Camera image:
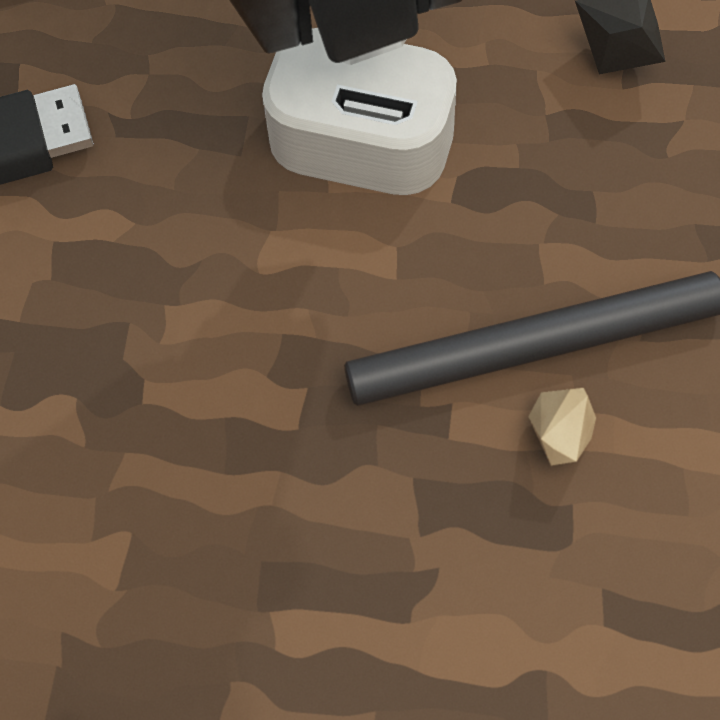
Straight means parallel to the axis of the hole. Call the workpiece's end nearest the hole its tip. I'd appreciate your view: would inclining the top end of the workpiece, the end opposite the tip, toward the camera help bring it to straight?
No
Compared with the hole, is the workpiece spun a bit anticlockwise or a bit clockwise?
anticlockwise
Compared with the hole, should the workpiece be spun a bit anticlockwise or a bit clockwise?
clockwise
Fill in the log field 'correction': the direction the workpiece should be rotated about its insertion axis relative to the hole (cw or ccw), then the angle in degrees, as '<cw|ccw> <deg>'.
cw 33
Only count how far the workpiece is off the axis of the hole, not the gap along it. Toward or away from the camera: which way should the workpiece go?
Toward the camera
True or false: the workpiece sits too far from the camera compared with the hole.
True
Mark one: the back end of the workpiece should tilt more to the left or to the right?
right
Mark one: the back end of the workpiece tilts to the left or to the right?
left
